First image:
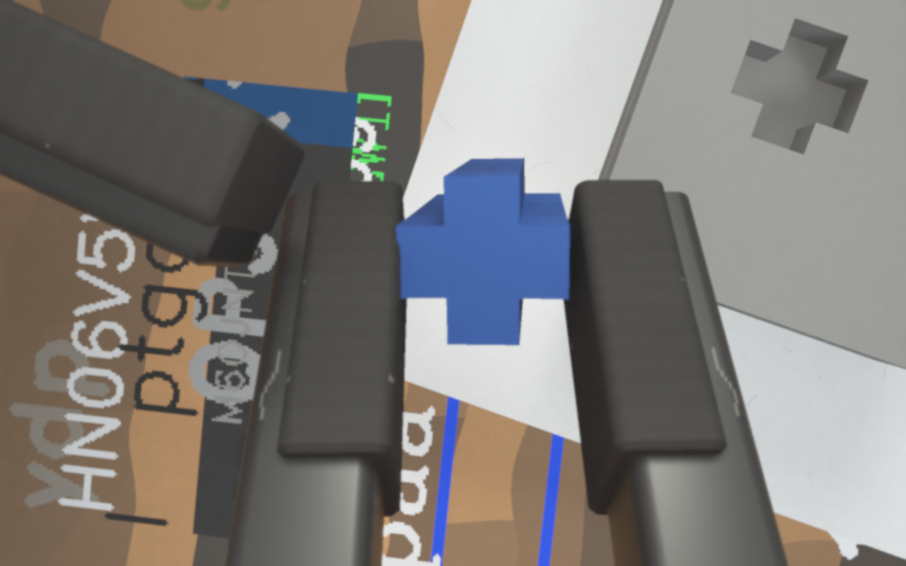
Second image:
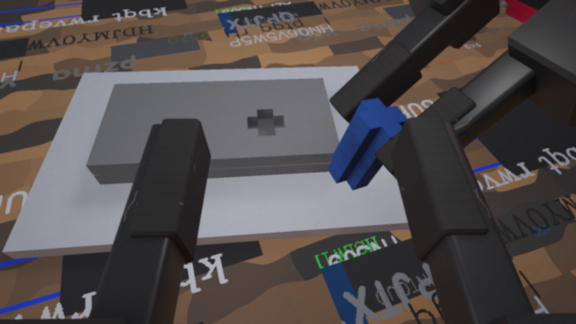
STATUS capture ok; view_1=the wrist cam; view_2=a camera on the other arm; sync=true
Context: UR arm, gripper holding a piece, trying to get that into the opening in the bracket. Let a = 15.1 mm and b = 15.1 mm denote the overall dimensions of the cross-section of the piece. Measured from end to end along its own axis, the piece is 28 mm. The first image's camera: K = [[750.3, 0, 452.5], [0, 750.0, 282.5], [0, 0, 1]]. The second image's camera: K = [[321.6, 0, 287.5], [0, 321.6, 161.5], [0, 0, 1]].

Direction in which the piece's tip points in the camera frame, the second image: [-0.22, 0.60, 0.77]
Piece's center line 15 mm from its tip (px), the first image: (491, 239)
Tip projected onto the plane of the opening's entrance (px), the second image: (347, 177)
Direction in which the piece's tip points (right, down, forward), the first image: [0.11, -0.22, 0.97]
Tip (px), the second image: (348, 171)
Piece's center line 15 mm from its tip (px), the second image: (365, 144)
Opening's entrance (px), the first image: (799, 86)
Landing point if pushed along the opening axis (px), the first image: (497, 220)
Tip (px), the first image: (498, 219)
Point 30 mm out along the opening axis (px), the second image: (264, 60)
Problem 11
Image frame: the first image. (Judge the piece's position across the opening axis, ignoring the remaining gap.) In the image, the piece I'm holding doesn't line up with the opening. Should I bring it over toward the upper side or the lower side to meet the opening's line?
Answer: upper
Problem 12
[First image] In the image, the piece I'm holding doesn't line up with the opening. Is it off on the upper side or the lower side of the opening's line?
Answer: lower
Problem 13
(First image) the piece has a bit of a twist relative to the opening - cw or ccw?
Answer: ccw
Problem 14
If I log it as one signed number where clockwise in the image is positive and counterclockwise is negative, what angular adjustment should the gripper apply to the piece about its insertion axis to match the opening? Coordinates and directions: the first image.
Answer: 20°
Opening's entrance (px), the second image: (266, 122)
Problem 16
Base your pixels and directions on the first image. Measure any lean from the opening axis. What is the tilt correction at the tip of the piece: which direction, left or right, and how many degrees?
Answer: Left, 4°
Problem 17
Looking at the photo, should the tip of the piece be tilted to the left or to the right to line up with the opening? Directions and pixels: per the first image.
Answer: To the left.
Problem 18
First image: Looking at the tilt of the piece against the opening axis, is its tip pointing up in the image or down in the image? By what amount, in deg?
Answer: 10° up
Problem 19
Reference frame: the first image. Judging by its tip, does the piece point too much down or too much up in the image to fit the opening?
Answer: up
